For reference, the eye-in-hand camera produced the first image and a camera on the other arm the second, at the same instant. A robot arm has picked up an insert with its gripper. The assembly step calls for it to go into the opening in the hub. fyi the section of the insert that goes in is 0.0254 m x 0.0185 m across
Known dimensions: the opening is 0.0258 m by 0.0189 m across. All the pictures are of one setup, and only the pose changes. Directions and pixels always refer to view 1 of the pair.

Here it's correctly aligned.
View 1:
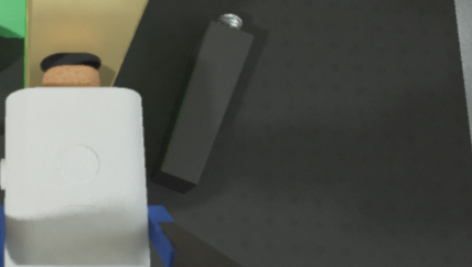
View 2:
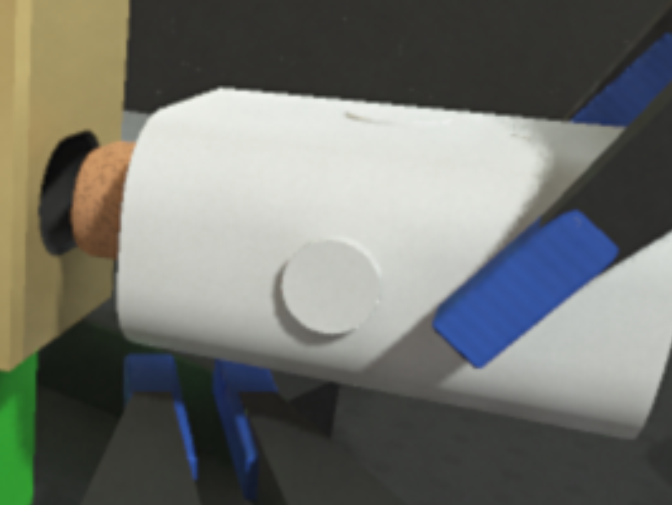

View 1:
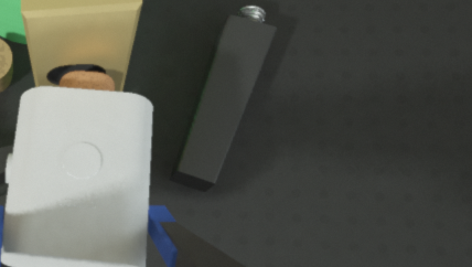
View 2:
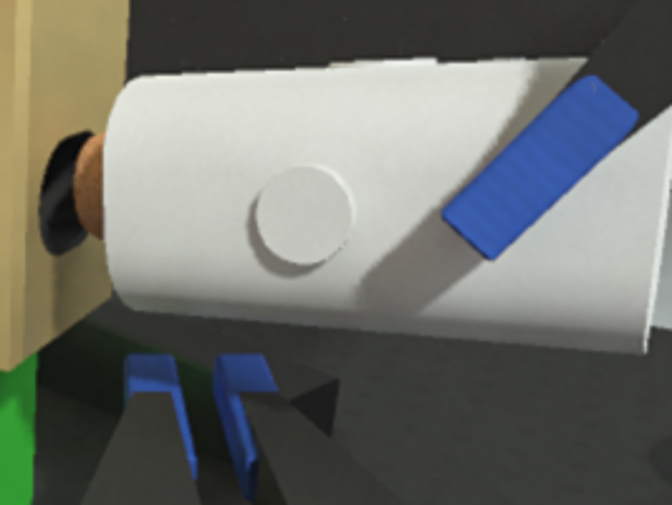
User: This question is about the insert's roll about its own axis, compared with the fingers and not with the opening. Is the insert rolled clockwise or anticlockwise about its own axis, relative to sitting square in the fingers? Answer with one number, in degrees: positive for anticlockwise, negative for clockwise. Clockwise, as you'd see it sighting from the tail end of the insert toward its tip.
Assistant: 3
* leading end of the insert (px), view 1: [87, 83]
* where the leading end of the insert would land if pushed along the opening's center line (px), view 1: [86, 73]
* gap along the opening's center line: 0.0048 m

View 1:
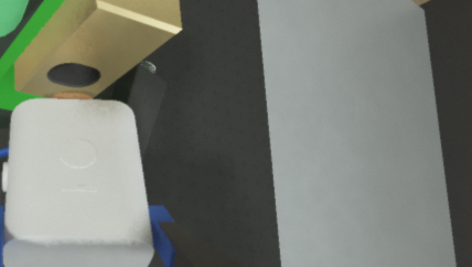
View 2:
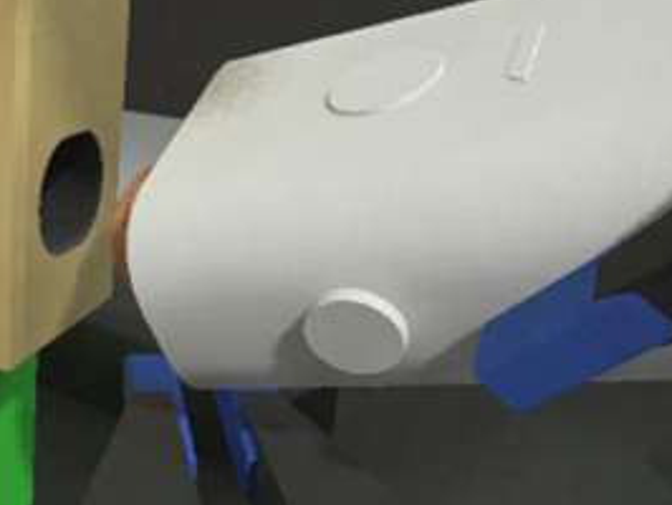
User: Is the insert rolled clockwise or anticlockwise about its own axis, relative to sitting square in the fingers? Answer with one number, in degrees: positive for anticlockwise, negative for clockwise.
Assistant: 0
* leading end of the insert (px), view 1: [70, 106]
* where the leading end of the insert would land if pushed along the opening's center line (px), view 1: [69, 80]
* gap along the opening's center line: 0.0144 m

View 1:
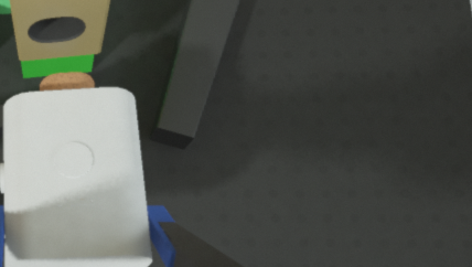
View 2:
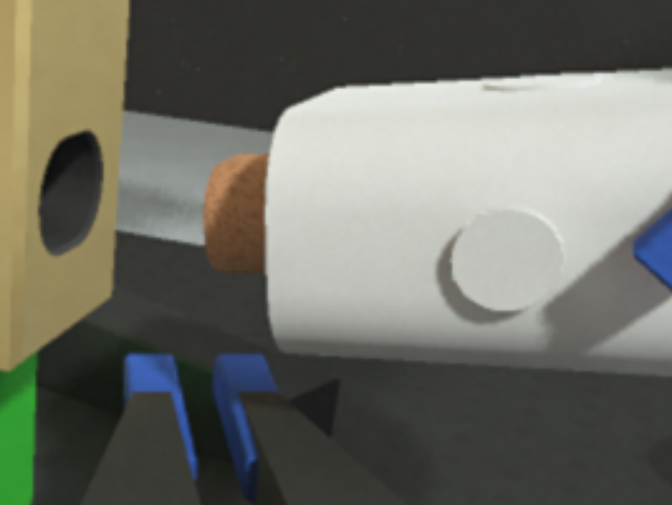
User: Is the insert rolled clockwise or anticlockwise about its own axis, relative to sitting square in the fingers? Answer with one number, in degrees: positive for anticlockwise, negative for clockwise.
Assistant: 4
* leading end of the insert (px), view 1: [66, 84]
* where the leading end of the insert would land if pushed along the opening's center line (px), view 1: [62, 30]
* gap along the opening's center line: 0.0274 m

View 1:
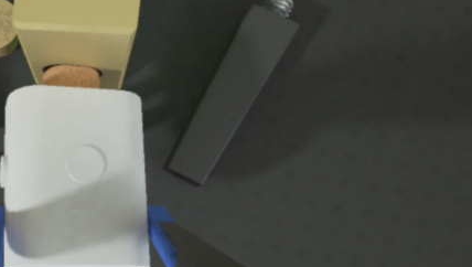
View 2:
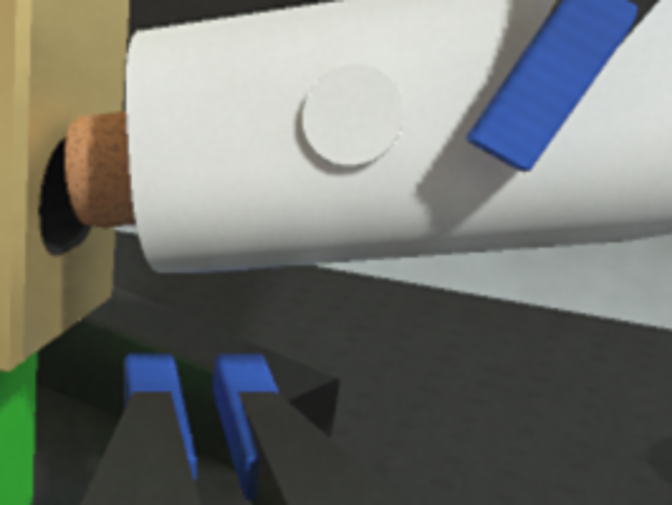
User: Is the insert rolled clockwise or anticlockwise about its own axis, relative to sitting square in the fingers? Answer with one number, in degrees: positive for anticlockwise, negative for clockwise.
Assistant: -8
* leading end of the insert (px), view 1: [70, 75]
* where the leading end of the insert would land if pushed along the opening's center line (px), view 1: [71, 69]
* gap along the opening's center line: 0.0028 m
